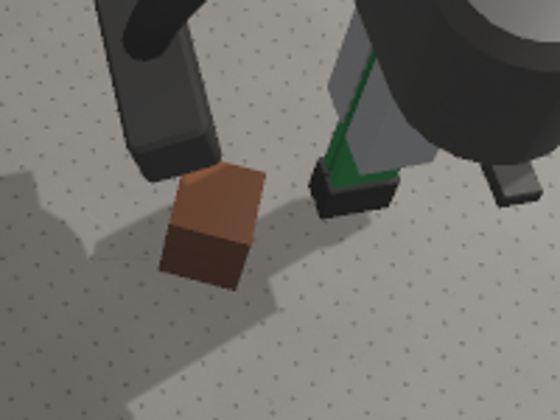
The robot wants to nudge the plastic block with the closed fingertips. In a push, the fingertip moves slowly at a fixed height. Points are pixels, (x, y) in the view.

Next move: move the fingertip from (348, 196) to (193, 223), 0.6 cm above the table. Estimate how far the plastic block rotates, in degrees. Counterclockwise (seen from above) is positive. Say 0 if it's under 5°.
50
